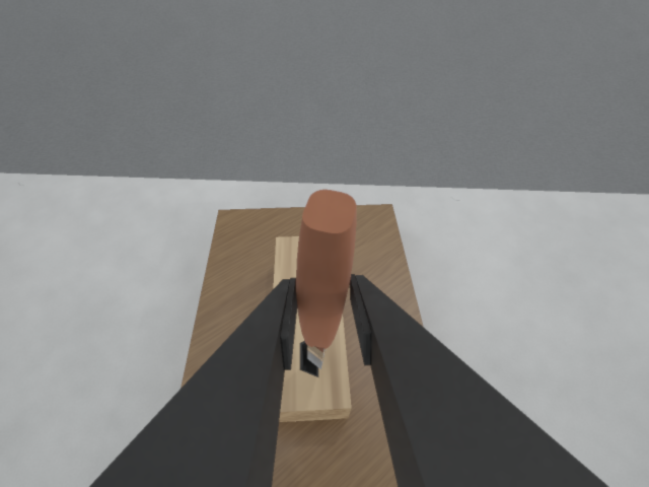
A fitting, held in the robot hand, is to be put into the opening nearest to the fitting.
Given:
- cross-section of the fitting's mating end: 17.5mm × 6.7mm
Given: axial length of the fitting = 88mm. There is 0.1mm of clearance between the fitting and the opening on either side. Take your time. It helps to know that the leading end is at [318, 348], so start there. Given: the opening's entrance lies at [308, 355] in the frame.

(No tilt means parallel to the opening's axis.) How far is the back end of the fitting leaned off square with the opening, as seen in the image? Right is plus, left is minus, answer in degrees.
2.3°
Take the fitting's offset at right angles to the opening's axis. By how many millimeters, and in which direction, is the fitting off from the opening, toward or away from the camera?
1.0 mm toward the camera
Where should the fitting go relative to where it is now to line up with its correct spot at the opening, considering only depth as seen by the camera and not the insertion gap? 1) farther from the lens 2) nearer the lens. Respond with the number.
1
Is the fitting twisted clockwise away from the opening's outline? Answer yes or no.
Yes
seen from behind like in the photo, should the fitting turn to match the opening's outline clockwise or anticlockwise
anticlockwise
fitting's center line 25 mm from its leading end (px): [320, 325]
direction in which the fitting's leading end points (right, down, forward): [-0.04, 0.61, 0.79]
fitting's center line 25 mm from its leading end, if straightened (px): [317, 324]
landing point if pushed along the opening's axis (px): [318, 356]
